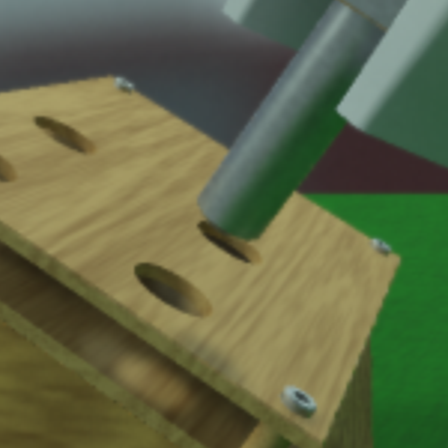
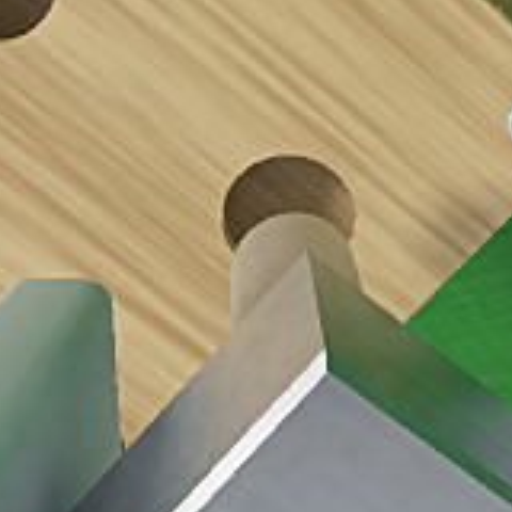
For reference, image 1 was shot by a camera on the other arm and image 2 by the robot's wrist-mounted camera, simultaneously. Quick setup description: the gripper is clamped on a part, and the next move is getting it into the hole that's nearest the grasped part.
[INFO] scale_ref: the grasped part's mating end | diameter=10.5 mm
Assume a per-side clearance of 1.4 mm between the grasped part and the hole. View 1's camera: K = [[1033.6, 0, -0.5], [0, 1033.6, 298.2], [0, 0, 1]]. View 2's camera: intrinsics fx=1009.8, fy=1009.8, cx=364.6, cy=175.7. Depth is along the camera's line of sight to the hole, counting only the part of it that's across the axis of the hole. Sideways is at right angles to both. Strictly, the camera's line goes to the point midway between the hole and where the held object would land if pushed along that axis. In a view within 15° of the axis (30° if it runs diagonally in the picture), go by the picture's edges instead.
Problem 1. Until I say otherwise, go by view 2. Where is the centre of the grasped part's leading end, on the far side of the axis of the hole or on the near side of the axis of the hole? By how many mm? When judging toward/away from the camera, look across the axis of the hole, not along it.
0.6 mm to the near side
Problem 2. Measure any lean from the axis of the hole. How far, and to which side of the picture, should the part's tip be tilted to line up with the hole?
6° to the right
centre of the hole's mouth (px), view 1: [173, 289]
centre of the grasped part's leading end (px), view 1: [224, 222]
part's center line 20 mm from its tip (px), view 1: [308, 106]
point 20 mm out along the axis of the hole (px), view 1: [245, 176]
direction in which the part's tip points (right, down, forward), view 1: [-0.44, 0.73, 0.52]
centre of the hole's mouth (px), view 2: [289, 219]
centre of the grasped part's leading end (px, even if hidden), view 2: [293, 265]
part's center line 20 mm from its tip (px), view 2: [309, 381]
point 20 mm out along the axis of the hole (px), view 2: [274, 303]
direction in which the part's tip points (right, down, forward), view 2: [-0.12, -0.31, 0.94]
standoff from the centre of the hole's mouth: 13.0 mm
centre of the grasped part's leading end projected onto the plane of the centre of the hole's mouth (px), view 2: [300, 216]
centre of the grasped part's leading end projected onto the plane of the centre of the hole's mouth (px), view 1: [178, 294]
